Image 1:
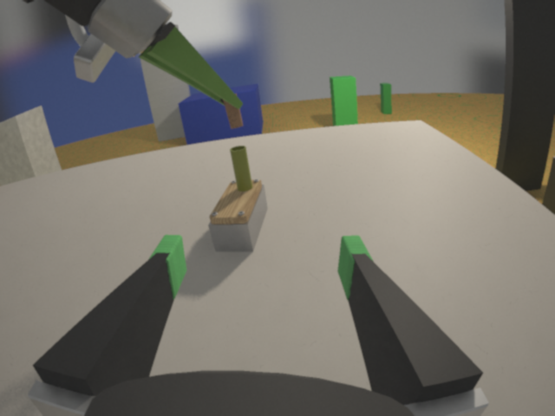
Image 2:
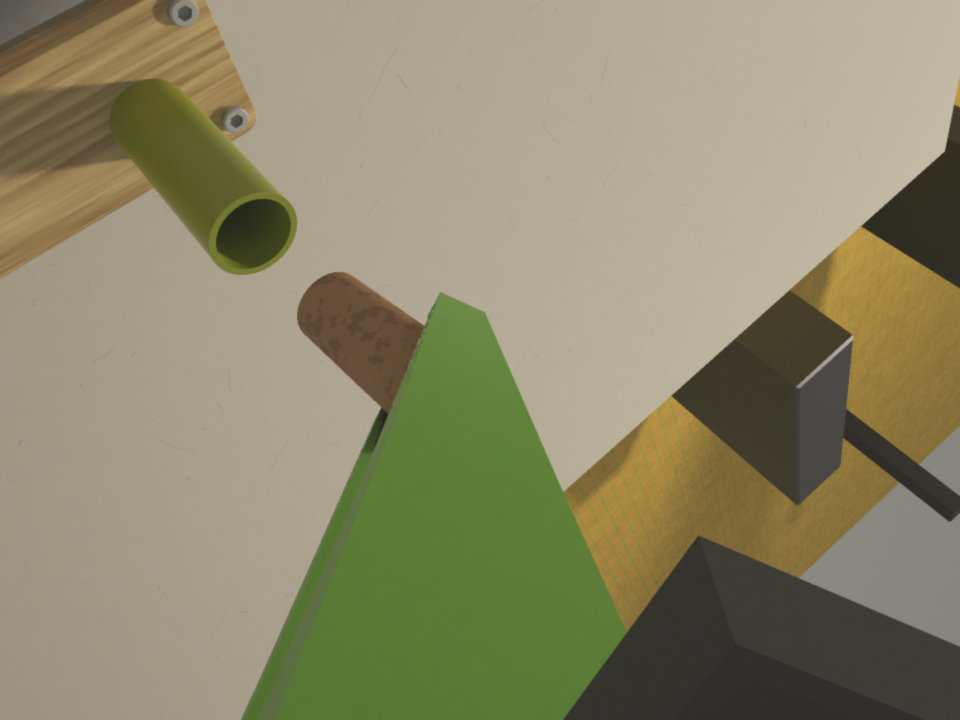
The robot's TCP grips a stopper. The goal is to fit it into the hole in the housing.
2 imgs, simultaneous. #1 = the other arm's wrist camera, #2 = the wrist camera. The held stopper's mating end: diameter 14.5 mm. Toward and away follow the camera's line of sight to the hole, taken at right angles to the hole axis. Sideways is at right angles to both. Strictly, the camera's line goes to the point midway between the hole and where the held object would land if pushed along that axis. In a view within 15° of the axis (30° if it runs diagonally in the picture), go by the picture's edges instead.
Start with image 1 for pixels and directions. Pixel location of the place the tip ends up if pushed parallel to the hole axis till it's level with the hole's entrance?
(240, 147)
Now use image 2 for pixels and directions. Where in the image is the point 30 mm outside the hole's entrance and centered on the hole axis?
(335, 326)
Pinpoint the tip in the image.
(330, 306)
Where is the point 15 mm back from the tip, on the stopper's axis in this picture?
(379, 346)
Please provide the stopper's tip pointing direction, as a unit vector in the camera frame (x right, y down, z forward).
[-0.64, -0.48, 0.60]
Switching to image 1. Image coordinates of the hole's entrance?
(237, 148)
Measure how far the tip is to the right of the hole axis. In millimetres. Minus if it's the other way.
2.9
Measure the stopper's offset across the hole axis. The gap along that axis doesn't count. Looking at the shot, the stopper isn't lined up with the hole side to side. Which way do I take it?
Left
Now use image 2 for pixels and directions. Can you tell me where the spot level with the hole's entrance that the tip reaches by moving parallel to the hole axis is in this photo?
(268, 237)
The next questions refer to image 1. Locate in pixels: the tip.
(237, 127)
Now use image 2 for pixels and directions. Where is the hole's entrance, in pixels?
(254, 234)
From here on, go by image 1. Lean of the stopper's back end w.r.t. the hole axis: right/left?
Left
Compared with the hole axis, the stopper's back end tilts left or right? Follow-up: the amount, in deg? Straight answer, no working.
Left, 4°
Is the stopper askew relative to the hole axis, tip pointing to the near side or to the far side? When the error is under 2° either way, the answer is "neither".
Near side
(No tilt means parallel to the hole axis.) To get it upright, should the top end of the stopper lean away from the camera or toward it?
toward
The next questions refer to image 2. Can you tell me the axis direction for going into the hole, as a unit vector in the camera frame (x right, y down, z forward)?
[-0.59, -0.59, 0.55]
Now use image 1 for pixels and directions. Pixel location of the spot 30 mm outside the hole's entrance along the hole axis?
(233, 121)
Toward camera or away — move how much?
1.3 mm toward the camera.
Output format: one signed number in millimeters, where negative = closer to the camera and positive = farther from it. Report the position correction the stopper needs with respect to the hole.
-1.3
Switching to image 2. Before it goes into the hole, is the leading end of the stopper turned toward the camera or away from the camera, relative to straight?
away
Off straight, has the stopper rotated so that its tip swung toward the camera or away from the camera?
Away from the camera
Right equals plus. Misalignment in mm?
1.6 mm
